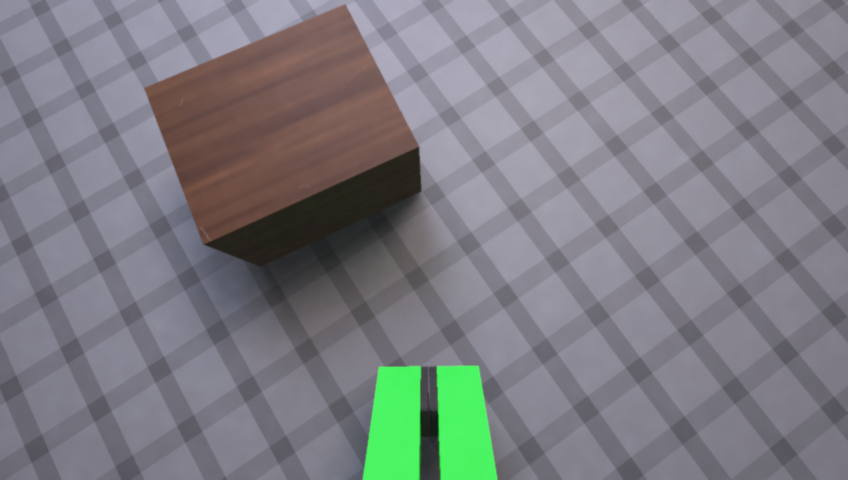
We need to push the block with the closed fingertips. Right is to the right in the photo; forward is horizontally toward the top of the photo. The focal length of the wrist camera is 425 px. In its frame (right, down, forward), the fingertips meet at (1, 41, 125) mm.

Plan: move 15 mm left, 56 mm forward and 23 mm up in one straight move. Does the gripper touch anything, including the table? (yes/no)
yes

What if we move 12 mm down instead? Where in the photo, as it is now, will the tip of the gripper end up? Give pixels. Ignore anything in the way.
(428, 374)
